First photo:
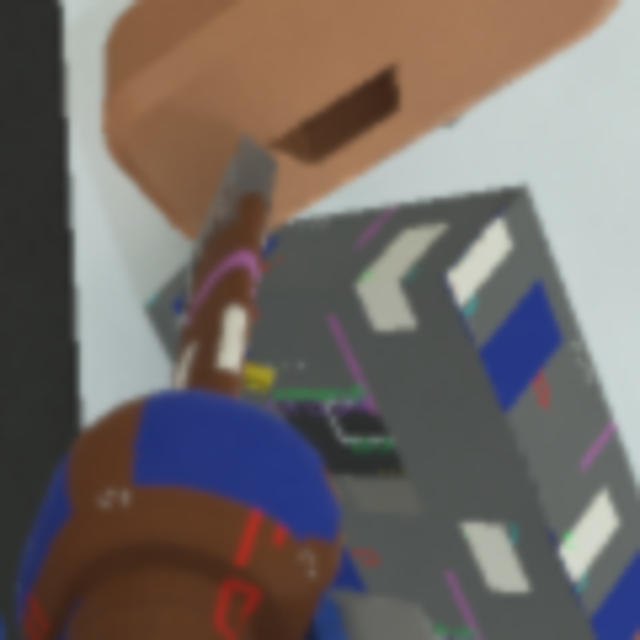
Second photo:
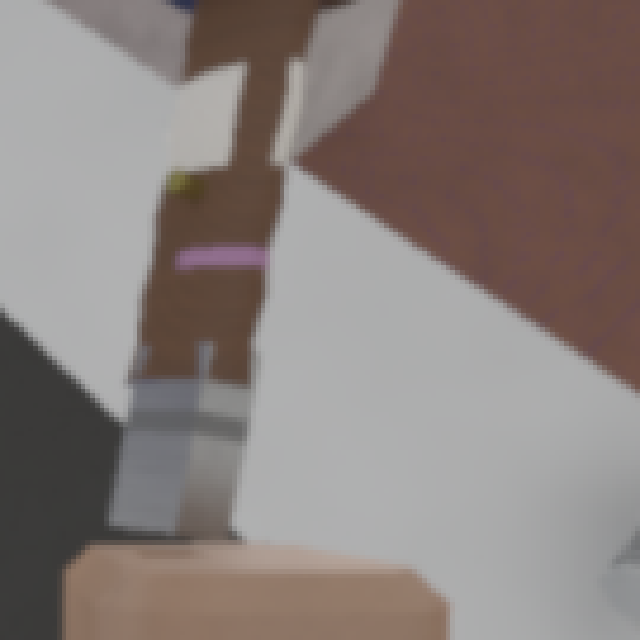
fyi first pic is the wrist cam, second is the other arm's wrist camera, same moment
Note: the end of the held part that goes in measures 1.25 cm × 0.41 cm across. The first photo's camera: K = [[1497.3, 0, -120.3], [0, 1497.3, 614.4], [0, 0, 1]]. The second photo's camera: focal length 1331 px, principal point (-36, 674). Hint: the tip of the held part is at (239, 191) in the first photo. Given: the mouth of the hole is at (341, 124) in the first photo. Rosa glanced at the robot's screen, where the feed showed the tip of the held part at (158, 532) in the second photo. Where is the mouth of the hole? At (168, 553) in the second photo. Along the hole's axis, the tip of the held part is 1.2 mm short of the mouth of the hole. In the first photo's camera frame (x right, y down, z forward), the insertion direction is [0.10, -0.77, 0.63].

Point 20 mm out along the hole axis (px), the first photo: (362, 258)
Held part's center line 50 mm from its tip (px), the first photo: (178, 532)
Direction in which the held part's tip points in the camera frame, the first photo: [0.25, -0.69, 0.68]
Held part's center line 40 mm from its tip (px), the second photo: (244, 55)
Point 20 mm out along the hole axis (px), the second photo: (172, 289)
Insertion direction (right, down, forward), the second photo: [0.01, 0.99, 0.14]
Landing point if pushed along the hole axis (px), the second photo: (158, 547)
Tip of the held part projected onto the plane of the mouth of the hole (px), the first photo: (239, 184)
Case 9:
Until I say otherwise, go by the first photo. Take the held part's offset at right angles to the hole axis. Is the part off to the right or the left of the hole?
It's off to the left.
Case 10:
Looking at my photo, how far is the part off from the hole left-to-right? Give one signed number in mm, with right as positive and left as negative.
-10 mm
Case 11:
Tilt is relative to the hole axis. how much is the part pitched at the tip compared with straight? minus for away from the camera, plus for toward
-7°
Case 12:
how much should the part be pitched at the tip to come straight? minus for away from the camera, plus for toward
+7°
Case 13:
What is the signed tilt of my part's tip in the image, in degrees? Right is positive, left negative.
7°
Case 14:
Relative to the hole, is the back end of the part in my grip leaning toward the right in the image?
No
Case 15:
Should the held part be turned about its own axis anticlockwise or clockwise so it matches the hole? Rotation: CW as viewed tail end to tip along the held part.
Clockwise
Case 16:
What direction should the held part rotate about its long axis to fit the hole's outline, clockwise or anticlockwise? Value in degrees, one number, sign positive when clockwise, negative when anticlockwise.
+35
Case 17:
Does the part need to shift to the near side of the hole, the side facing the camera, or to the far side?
near
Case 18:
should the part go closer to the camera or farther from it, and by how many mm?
closer to the camera, 4 mm
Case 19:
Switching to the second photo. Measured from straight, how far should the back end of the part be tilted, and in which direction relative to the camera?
4°, toward the camera
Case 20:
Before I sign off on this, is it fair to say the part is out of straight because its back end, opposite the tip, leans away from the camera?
Yes
